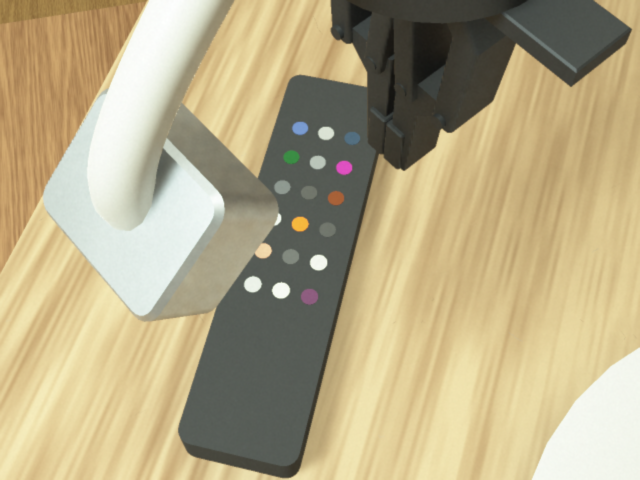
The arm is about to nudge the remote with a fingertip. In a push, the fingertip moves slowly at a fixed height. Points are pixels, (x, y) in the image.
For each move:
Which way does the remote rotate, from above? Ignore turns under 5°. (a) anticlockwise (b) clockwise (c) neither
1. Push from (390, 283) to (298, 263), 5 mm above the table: c
